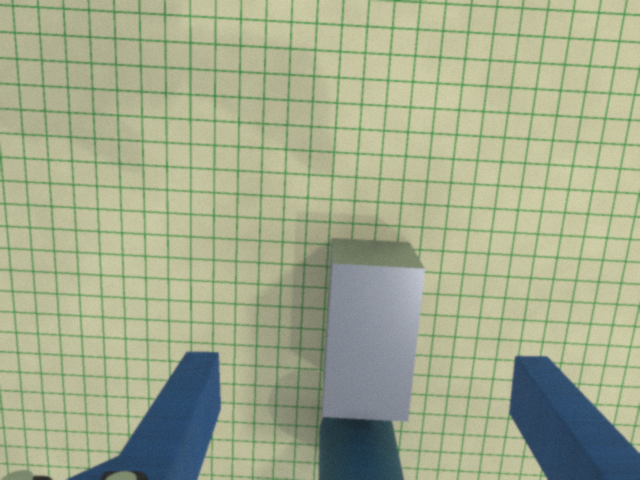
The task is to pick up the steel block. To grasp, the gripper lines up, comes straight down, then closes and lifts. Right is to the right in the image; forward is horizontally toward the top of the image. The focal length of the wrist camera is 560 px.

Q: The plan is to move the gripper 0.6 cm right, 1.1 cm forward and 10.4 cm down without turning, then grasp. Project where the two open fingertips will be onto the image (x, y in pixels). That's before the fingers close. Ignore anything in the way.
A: (279, 231) and (446, 233)

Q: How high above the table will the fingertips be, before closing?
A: 1.9 cm

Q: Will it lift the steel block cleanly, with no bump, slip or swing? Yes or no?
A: No
